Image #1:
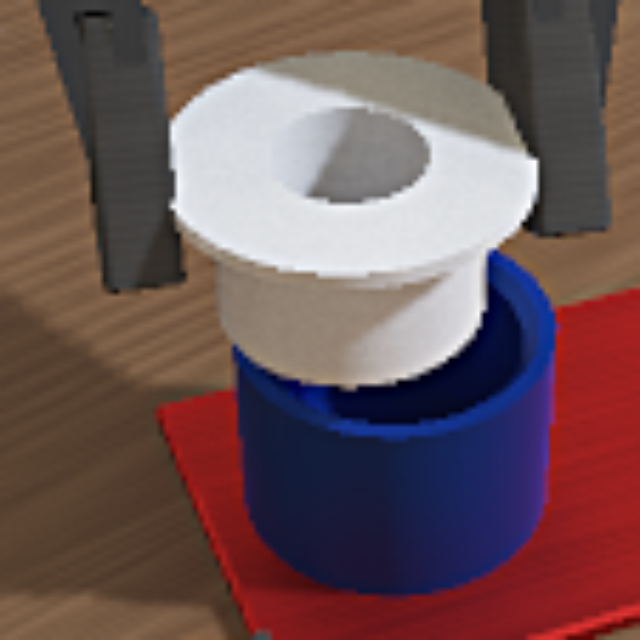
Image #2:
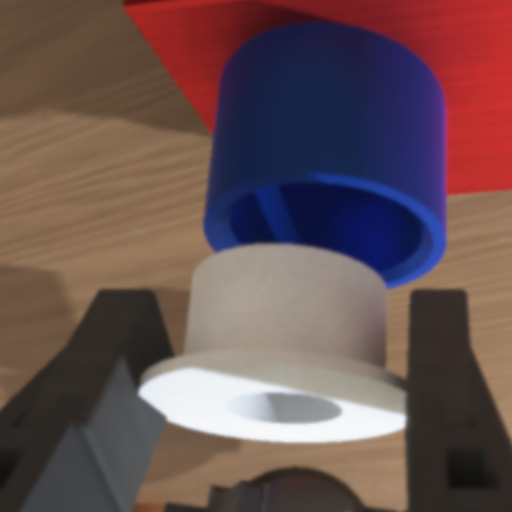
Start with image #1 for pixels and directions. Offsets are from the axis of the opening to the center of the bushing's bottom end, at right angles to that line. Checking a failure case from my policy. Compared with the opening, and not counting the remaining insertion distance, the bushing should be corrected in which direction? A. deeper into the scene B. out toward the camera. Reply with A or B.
A
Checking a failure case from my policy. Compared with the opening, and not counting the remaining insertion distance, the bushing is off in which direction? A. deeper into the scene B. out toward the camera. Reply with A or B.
B
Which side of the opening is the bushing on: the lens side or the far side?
the lens side
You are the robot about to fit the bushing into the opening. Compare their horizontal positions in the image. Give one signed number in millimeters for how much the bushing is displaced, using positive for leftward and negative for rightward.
+5.1 mm
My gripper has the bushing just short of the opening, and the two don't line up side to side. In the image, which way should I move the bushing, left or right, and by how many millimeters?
Right, 5.1 mm
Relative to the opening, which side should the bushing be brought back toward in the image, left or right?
Right
